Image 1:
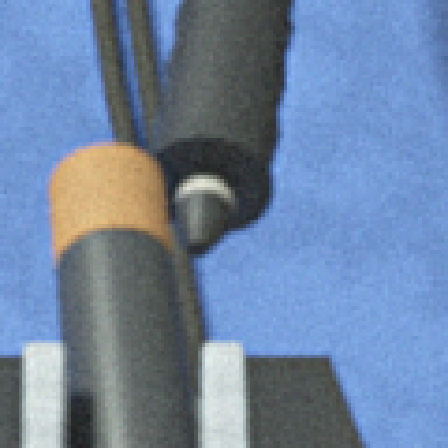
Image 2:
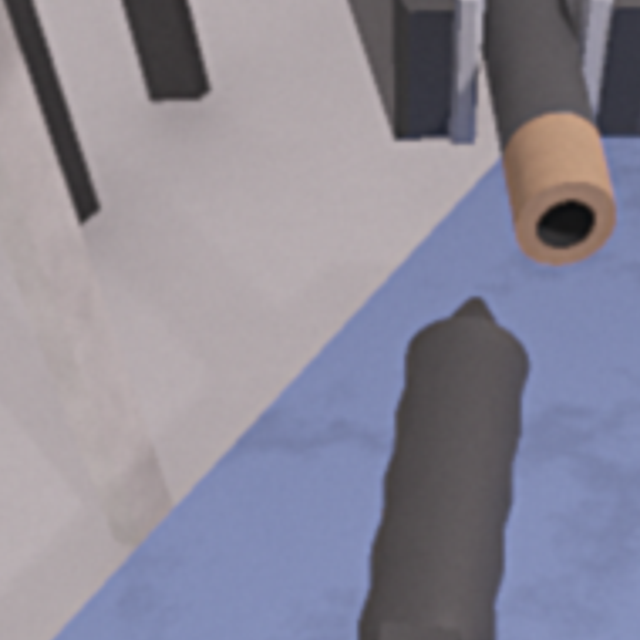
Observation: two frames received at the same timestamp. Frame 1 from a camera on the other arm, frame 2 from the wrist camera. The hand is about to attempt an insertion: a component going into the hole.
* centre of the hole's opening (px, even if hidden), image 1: (105, 187)
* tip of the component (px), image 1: (198, 249)
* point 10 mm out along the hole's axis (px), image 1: (94, 78)
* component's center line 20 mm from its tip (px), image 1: (230, 50)
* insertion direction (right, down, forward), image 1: [0.08, 0.81, -0.58]
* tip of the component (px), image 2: (476, 303)
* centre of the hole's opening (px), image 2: (565, 224)
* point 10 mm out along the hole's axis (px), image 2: (588, 333)
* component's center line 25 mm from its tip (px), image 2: (432, 593)
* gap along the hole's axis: 0 mm
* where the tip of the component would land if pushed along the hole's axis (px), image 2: (475, 301)
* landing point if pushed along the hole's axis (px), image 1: (198, 252)

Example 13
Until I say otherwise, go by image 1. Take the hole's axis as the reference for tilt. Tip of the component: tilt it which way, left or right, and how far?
13° to the right

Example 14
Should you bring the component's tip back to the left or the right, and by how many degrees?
The right, 13°

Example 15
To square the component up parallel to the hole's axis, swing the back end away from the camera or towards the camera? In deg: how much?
towards, 2 deg

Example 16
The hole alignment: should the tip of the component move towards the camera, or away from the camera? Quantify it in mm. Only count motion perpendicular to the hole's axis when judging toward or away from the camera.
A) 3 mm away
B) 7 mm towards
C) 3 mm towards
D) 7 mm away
B

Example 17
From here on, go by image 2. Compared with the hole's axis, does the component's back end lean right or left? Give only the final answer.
left

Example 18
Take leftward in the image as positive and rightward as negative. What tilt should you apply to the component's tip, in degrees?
13°
